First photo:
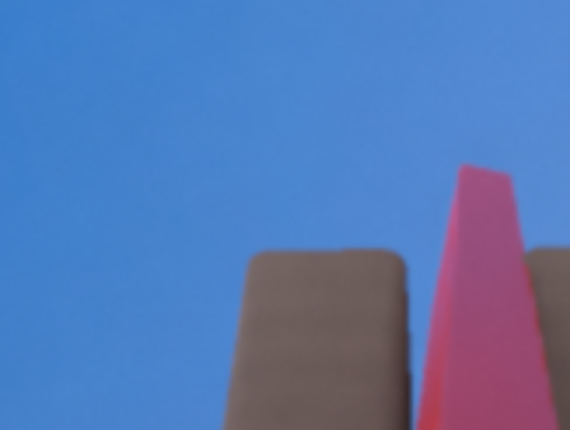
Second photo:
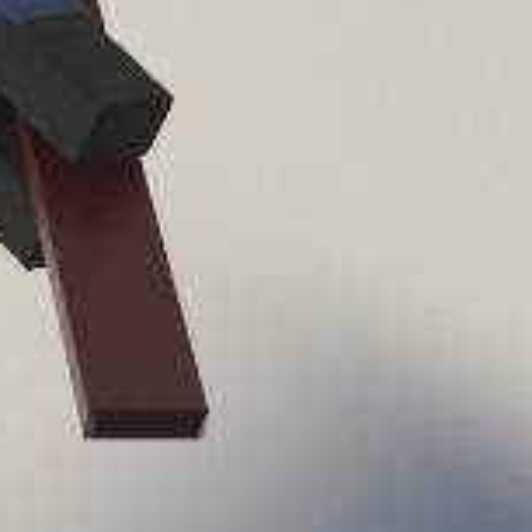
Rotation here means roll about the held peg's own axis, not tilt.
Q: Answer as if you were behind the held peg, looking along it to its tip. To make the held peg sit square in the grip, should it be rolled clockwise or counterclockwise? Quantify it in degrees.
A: counterclockwise, 13°
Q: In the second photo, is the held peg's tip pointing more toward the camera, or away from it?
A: toward
